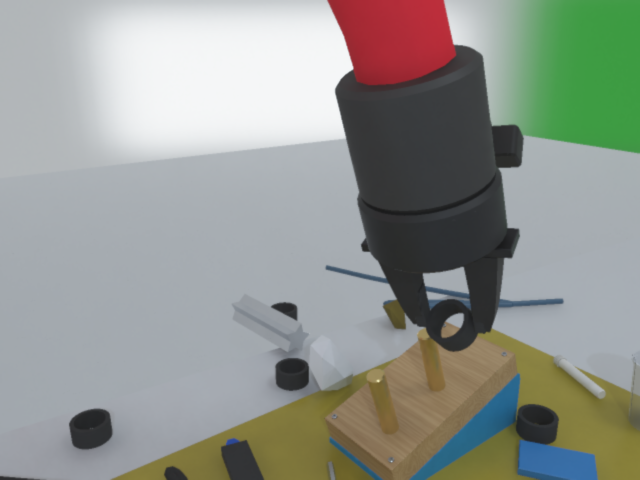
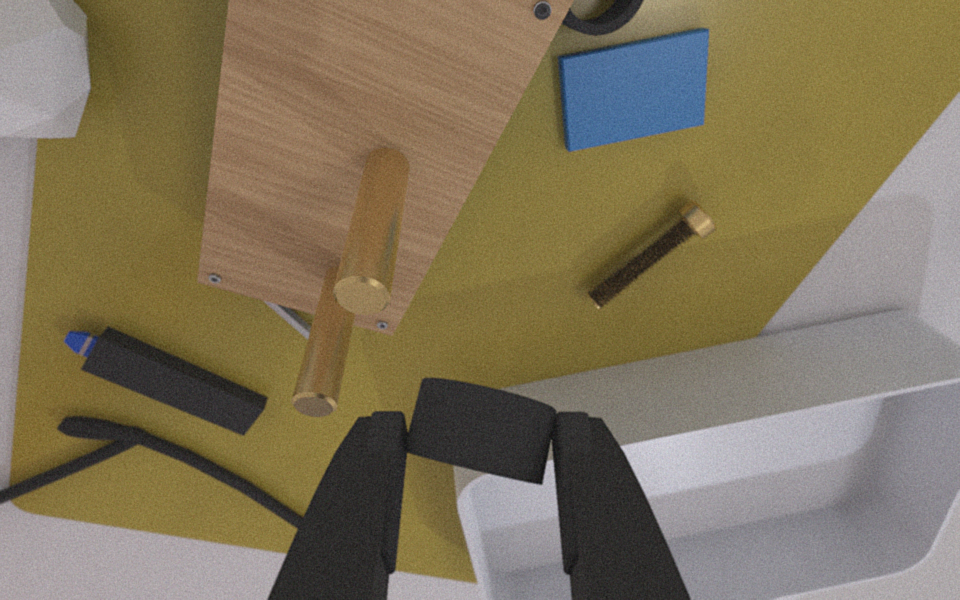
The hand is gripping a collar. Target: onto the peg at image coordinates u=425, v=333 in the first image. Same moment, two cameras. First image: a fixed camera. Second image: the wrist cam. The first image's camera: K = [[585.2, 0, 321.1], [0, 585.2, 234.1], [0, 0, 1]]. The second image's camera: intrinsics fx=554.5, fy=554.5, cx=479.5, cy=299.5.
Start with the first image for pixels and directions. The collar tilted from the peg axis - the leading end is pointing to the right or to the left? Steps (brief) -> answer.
Leading end at (457, 330)
10 mm back along its center line: (450, 323)
If it were straight, that would be at (455, 317)
The difference has a component of 6.2 px to the left
At about 1.62 px/mm, that's 6.2 / 1.62 = 3.8 mm
Its rear end leans asin(3.8 / 10) = 22° that way, so its leading end points to the right
=> right
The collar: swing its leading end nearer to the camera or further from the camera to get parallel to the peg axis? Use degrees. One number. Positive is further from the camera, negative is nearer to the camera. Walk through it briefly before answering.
Leading end at (457, 330)
10 mm back along its center line: (450, 323)
If it were straight, that would be at (455, 317)
The difference has a component of 3.3 px nearer to the camera
At about 1.03 px/mm, that's 3.3 / 1.03 = 3.2 mm
Its rear end leans asin(3.2 / 10) = 19° that way, so its leading end points further from the camera
=> -19
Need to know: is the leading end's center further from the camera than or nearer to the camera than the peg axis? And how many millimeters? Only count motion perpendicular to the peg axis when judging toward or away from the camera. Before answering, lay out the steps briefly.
The first image: leading end at (457, 330), peg at (425, 333)
The second image: leading end at (488, 394), peg at (361, 298)
Let g be the gap along the axis, d the offset away from the first image's camera, and s the offset to the right in the first image
s ≈ 20.7 mm
In the first image it looks -1.8 mm out along the axis: 0.77 g + 0.64 d - 0.02 s = -1.8
In the second image it looks 15.0 mm out along the axis: 0.75 g - 0.51 d - 0.42 s = 15.0
Solving: g = 16.6 mm, d = -22.1 mm
=> 22.1 mm nearer
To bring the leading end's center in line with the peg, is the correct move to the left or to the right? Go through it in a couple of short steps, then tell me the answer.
Leading end at (457, 330), peg at (425, 333)
Gap along the axis ≈ 16.7 mm
Pushed straight on, it lands at (461, 349)
Its miss has a component of 31.4 px to the right
Scale that way ≈ 1.52 px/mm
Offset = 31.4 / 1.52 = 20.7 mm
=> left
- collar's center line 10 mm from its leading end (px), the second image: (478, 441)
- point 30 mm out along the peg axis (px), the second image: (336, 420)
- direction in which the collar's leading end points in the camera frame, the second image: [0.23, -0.94, 0.26]
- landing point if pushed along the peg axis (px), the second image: (488, 333)
